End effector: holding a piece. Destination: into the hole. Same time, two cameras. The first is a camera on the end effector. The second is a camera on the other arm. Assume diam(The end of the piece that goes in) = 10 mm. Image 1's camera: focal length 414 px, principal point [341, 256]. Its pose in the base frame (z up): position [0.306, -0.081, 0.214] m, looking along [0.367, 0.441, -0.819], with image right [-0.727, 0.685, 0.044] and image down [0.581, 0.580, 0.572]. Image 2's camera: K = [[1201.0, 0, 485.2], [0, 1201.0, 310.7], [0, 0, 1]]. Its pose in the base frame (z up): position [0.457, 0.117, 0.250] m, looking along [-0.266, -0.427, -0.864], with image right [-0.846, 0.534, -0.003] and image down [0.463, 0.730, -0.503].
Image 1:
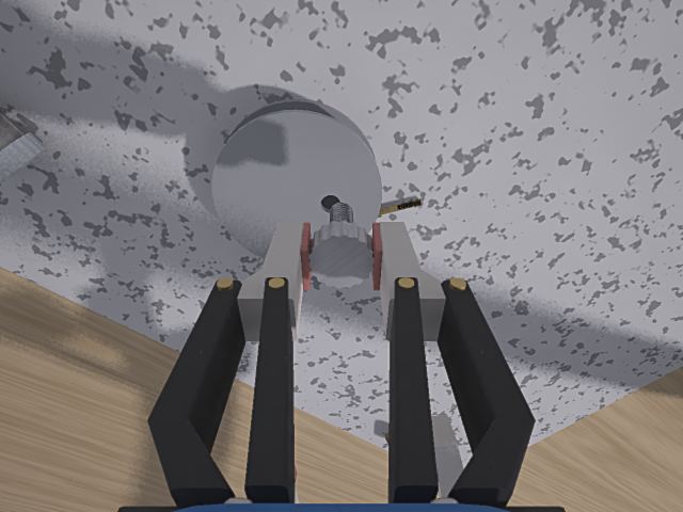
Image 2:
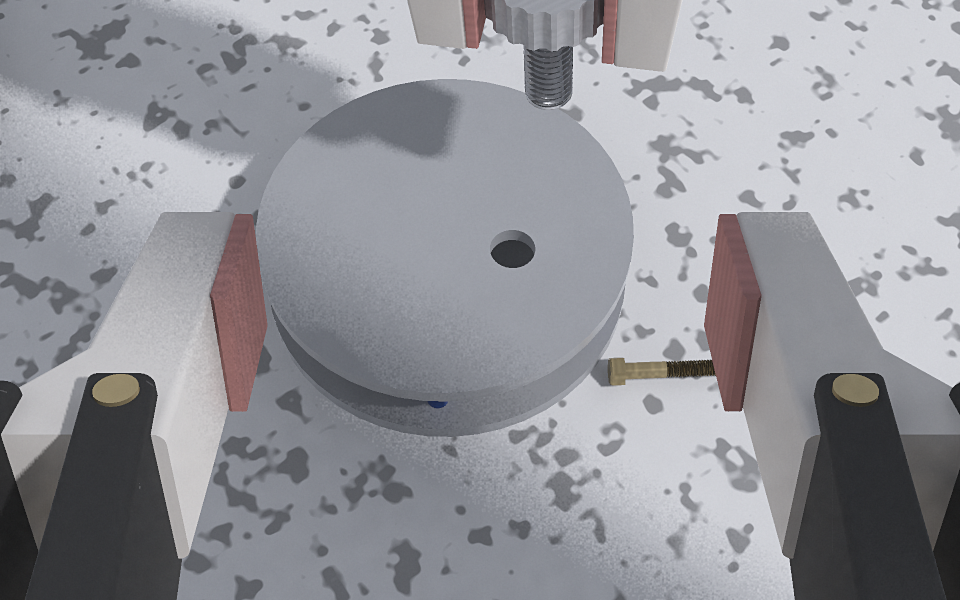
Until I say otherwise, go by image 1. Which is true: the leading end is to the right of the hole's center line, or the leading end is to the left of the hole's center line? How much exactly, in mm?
right, 5 mm
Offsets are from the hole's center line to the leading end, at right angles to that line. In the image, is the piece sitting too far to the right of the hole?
Yes
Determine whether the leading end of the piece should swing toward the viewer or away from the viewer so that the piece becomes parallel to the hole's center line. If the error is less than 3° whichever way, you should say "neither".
neither
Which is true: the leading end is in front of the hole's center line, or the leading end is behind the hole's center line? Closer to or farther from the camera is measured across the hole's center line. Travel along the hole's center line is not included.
in front
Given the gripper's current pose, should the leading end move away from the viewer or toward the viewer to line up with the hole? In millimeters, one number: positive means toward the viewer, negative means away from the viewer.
-15
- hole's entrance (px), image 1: [330, 204]
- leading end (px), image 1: [341, 211]
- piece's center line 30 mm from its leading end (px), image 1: [341, 253]
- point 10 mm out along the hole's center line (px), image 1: [331, 213]
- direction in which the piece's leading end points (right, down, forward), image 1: [0.00, -0.59, 0.80]
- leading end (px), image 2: [548, 92]
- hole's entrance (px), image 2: [512, 248]
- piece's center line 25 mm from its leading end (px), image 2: [547, 6]
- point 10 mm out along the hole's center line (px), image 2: [513, 223]
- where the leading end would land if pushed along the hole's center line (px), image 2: [541, 196]
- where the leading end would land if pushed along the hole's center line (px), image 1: [338, 176]
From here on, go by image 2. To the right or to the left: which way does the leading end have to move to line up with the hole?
left
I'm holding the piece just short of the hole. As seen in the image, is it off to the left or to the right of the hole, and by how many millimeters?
To the right, 6 mm
